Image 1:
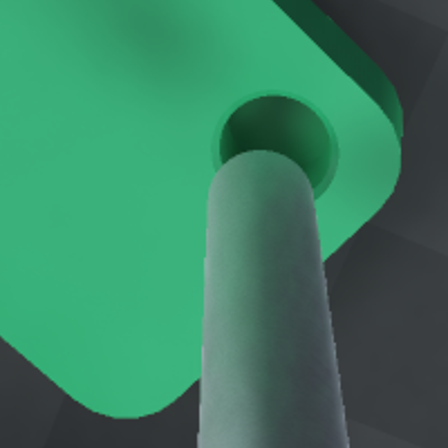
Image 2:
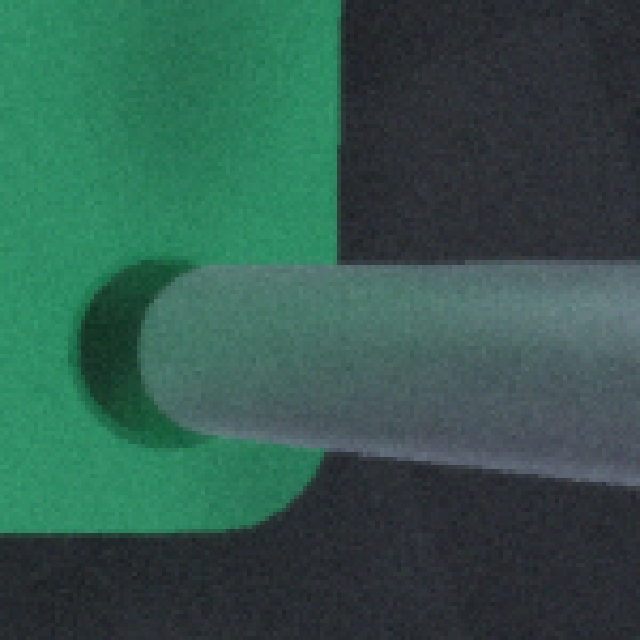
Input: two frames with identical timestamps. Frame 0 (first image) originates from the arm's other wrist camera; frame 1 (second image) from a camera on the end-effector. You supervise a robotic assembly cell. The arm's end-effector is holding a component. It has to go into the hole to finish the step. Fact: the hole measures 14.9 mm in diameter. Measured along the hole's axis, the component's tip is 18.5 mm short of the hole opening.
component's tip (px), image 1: (260, 202)
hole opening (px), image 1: (274, 152)
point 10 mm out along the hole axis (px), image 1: (269, 178)
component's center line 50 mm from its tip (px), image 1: (267, 327)
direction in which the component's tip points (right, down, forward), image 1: [-0.09, -0.41, 0.91]
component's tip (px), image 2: (218, 350)
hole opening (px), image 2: (169, 347)
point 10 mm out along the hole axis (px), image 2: (198, 350)
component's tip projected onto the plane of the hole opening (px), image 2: (163, 343)
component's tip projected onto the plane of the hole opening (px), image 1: (270, 153)
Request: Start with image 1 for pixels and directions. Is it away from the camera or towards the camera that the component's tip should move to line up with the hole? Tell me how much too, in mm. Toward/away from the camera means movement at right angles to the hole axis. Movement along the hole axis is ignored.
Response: towards, 0.2 mm
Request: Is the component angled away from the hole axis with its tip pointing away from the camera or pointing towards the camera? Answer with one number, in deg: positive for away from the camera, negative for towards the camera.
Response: 6
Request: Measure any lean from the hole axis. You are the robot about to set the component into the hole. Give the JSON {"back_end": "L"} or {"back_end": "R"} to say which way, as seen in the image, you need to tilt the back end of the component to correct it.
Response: {"back_end": "L"}
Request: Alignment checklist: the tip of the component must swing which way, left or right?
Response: right
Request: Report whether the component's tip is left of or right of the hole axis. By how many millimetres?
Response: left, 0.5 mm
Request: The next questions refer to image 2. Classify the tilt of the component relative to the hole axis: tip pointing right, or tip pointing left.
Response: left
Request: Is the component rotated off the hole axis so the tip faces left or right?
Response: left
